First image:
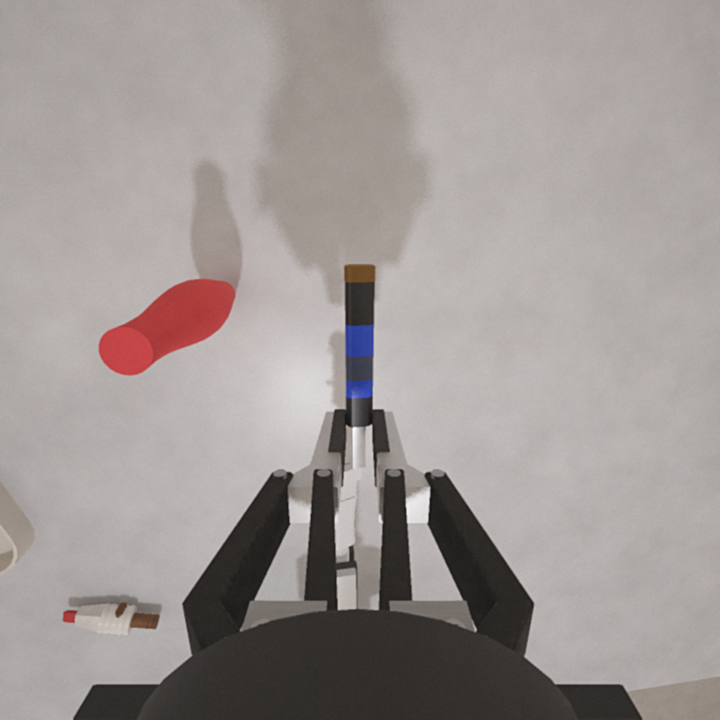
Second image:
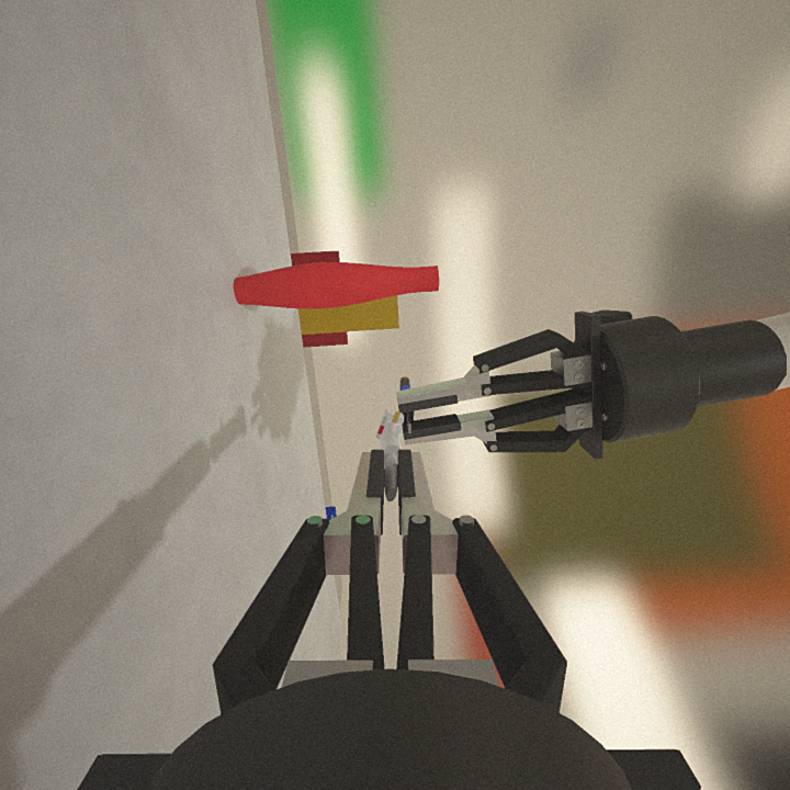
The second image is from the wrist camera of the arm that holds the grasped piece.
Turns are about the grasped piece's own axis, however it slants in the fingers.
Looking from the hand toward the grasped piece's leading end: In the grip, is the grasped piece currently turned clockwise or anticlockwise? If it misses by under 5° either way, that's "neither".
clockwise
